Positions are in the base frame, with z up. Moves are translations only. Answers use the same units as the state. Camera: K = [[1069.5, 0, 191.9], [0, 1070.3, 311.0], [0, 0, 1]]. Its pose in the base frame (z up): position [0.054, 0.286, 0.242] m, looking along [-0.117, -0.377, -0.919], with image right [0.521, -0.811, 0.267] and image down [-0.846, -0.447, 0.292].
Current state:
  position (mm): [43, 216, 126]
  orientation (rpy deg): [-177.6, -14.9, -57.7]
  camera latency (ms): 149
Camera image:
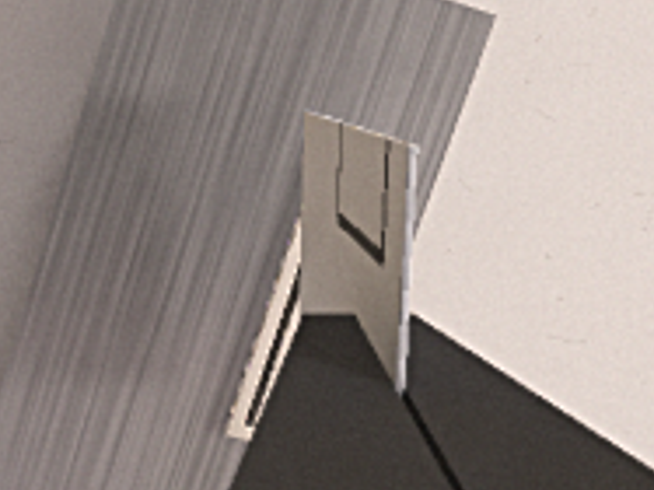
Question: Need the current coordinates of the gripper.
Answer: [43, 216, 126]
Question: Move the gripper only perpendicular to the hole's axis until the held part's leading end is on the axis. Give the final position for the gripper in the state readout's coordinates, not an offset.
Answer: [36, 212, 127]
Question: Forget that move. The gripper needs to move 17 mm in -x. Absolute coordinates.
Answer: [26, 216, 126]
